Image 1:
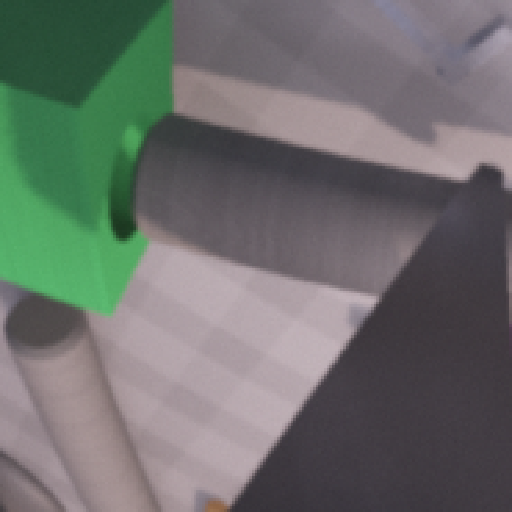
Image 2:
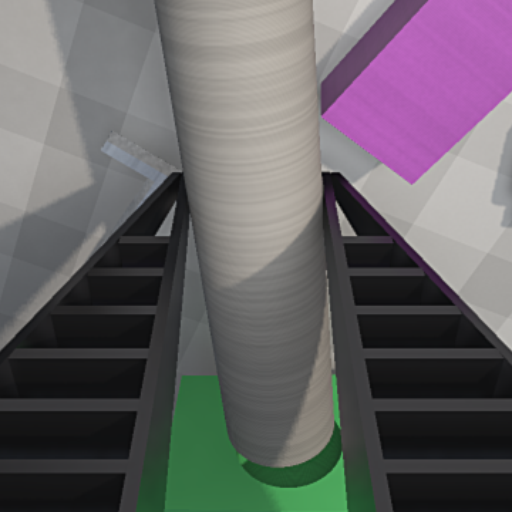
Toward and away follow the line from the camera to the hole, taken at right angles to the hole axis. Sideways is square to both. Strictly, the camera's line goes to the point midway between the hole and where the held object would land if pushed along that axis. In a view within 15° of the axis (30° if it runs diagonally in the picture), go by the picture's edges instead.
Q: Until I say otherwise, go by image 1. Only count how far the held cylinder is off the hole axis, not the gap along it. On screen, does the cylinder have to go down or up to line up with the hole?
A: Down
